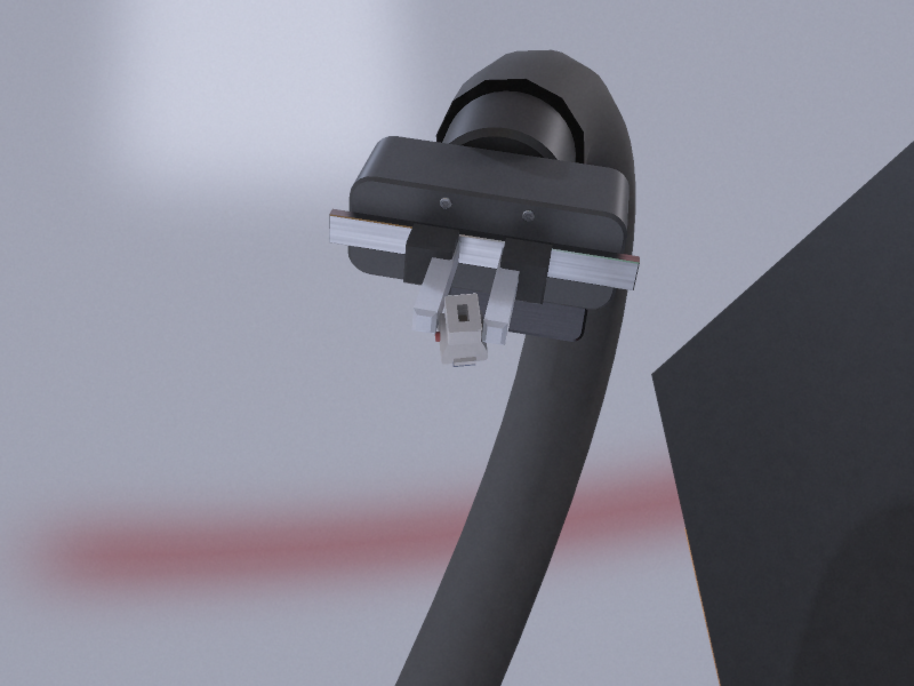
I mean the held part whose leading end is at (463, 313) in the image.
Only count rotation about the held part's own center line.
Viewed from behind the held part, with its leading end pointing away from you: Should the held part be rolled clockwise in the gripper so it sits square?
No
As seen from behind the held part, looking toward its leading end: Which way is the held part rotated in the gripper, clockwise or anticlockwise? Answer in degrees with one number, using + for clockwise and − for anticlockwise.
17
